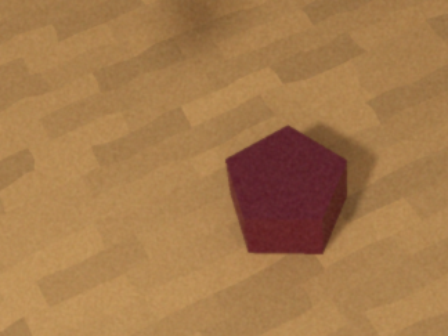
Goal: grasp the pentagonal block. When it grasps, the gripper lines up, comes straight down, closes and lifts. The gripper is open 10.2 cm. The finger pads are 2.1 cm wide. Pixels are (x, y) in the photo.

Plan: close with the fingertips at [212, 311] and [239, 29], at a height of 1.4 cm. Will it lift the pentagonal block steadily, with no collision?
Yes
